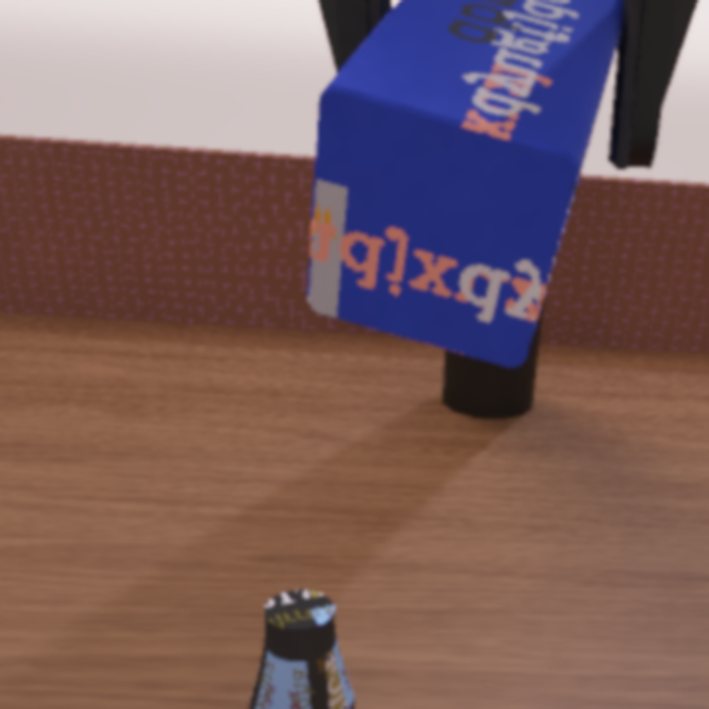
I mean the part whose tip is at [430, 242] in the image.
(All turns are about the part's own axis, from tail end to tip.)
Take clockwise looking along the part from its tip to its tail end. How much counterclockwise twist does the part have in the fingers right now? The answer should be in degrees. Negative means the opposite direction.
-10
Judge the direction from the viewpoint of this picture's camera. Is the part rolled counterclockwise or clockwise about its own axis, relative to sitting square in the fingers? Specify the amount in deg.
Clockwise, 10°
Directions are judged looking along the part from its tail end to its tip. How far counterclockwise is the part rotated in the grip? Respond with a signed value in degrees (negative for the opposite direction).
10
